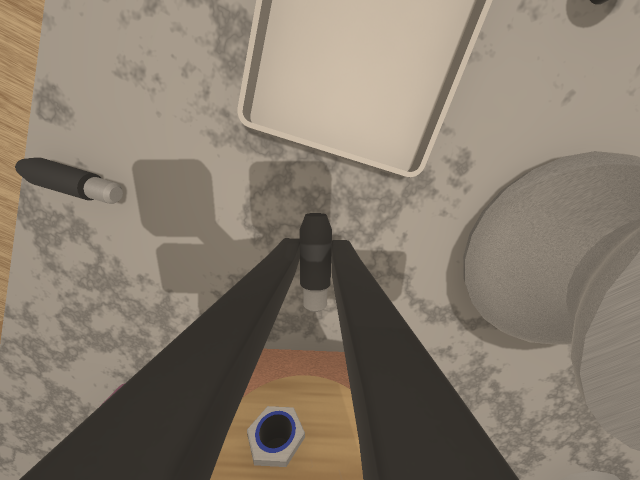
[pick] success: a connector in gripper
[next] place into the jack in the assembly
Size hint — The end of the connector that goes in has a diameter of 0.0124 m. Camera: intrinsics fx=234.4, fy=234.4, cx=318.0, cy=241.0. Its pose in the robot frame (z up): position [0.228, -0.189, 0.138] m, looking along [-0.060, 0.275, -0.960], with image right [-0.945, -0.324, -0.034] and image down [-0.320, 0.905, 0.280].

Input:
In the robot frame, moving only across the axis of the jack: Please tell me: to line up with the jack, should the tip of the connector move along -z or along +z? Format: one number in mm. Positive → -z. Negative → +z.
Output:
-40.3
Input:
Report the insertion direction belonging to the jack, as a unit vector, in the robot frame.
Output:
[-0.30, 0.95, 0.00]
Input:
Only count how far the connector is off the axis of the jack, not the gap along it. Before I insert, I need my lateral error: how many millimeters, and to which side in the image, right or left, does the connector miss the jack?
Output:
18.3 mm, right
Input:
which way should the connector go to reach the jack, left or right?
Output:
left
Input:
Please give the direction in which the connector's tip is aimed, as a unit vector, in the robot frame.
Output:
[-0.31, 0.95, 0.00]
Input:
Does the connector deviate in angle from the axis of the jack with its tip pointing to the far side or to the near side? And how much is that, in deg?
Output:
0°
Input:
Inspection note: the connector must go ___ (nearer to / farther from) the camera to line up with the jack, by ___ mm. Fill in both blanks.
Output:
Nearer to, 38.3 mm
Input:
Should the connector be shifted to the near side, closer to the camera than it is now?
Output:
Yes
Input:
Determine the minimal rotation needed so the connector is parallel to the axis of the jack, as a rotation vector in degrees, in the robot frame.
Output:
[0, 0, 0]
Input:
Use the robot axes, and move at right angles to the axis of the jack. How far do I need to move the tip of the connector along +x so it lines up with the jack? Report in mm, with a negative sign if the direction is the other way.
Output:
12.9
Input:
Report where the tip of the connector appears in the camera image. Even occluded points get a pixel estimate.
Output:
(315, 307)
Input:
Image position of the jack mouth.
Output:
(275, 430)
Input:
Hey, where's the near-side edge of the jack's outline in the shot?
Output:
(274, 448)
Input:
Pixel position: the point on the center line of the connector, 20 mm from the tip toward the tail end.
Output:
(315, 272)
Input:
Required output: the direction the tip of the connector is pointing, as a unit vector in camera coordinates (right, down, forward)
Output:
[-0.01, 0.96, 0.28]
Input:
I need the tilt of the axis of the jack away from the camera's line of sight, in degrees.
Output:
35°
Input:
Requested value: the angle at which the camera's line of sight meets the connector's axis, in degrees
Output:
58°
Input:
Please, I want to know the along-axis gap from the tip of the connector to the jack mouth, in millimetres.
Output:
31.9 mm
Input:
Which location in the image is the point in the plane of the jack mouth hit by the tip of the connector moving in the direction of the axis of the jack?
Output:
(314, 356)
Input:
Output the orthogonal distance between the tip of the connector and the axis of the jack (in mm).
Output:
42.5 mm
